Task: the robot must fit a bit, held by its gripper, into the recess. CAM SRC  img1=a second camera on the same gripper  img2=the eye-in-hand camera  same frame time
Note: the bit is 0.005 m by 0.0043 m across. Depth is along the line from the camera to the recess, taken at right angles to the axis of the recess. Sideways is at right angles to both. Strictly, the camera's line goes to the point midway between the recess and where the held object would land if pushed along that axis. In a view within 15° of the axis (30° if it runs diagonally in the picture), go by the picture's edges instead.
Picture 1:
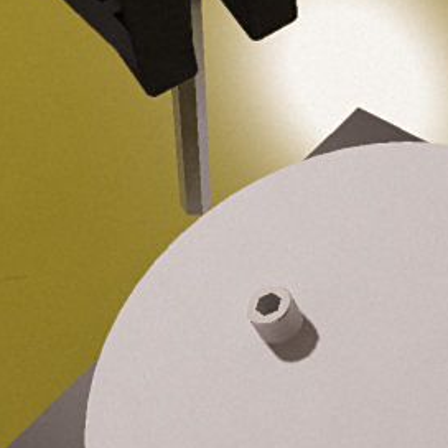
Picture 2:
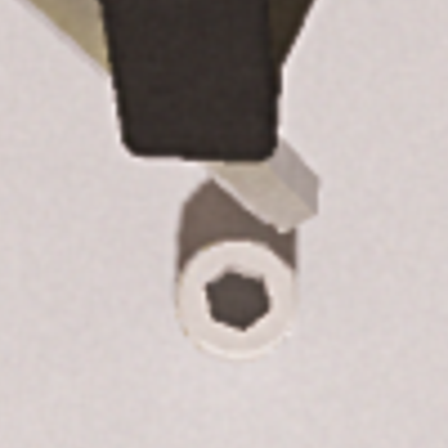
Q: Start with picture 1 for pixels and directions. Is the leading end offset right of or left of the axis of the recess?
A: Left
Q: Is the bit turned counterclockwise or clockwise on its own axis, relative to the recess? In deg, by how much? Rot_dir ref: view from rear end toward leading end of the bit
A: Clockwise, 14°
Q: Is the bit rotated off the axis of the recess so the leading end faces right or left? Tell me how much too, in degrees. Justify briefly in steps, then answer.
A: Leading end at (195,206)
20 mm back along its center line: (190,115)
If it were straight, that would be at (145,125)
The difference has a component of 43.4 px right
At about 6.7 px/mm, that's 43.4 / 6.7 = 6.5 mm
Its rear end leans asin(6.5 / 20) = 19° that way, so its leading end points left
Answer: Left, 19°
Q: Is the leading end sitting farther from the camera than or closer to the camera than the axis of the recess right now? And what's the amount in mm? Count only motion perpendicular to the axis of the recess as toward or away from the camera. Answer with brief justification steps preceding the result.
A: Leading end at (195,206), recess at (268,304)
Gap along the axis ≈ 35.7 mm
Pushed straight in, it lands at (267,320)
Its miss has a component of 13.5 px closer to the camera
Scale that way ≈ 4.04 px/mm
Offset = 13.5 / 4.04 = 3.3 mm
Answer: Closer, 3.3 mm
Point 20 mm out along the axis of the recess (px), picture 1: (231,243)
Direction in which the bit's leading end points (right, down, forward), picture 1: [-0.12, 0.70, 0.70]
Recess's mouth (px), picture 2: (238,296)
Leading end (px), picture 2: (287,196)
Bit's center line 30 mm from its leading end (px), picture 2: (138,53)
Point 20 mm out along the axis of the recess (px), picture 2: (245,269)
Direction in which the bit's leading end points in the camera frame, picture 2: [0.13, 0.16, 0.98]
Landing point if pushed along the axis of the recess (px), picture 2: (267,257)
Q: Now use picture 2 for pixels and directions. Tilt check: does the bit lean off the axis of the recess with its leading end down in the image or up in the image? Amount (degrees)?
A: Down, 8°
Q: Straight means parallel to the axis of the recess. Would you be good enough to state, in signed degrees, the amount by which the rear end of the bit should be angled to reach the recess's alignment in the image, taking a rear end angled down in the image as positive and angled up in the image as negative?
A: +8°
